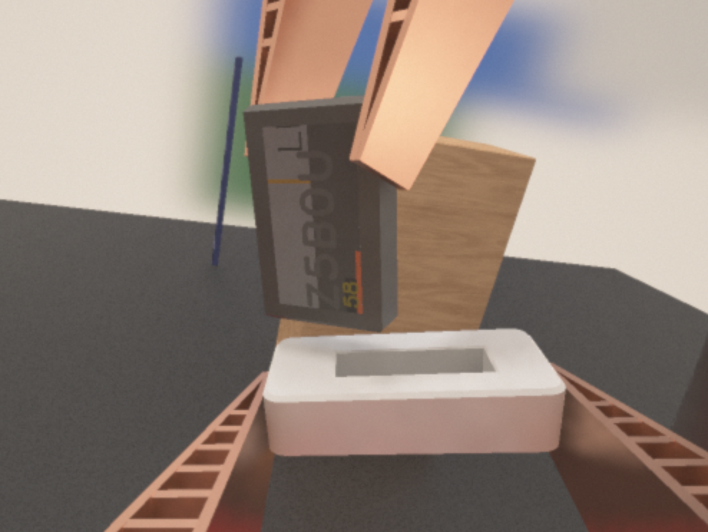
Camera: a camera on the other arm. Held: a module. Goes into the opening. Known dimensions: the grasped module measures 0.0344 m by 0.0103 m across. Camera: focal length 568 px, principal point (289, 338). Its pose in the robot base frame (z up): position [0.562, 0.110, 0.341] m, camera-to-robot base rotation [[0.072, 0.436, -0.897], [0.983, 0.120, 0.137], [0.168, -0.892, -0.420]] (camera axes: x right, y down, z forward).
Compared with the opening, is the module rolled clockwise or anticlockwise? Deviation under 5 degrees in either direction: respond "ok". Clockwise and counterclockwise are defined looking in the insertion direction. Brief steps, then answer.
Across its tip, its midline runs from (279, 312) to (385, 327)
Matched to the opening, that would run from (271, 322) to (389, 316)
So it's rolled about 26° clockwise
So: clockwise

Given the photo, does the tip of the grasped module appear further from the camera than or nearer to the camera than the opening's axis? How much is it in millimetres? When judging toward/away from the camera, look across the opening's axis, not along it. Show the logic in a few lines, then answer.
Tip at (329, 319), opening at (411, 360)
Gap along the axis ≈ 7.8 mm
Pushed straight in, it lands at (331, 346)
Its miss has a component of 16.8 px further from the camera
Scale that way ≈ 1.64 px/mm
Offset = 16.8 / 1.64 = 10.2 mm
So: further, 10.2 mm

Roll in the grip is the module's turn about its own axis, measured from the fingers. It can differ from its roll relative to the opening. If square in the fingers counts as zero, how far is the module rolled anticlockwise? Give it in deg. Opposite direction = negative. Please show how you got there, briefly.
Across its tip, its midline runs from (279, 312) to (385, 327)
Square in the fingers, that would run from (291, 306) to (373, 334)
So it's rolled about 19° anticlockwise
So: 19

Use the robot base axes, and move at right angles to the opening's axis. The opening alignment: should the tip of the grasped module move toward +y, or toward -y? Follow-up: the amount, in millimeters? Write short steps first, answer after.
Move to the right ≈ 20.6 mm, along [0.18, 0.95, 0.25]
Move further from the camera ≈ -10.2 mm, along [-0.98, 0.19, 0.00]
y: 20.6 × 0.95 + -10.2 × 0.19 = 17.6 mm
So: +y, 17.6 mm

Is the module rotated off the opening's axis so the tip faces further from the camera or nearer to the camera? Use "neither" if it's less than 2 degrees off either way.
neither

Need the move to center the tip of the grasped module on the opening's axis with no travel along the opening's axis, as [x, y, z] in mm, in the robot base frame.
[13.8, 17.7, 5.2]

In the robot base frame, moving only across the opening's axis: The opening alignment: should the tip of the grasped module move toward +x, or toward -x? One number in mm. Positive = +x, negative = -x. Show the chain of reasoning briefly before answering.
Move to the right ≈ 20.6 mm, along [0.18, 0.95, 0.25]
Move further from the camera ≈ -10.2 mm, along [-0.98, 0.19, 0.00]
x: 20.6 × 0.18 + -10.2 × -0.98 = 13.7 mm
So: 13.7

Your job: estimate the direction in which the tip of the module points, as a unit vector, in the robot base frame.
[0.05, 0.25, -0.97]
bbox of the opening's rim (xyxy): [334, 346, 496, 376]
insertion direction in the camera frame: [0.09, 0.91, 0.40]
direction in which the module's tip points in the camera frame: [0.09, 0.91, 0.40]
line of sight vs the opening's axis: 64 degrees
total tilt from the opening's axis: 0 degrees
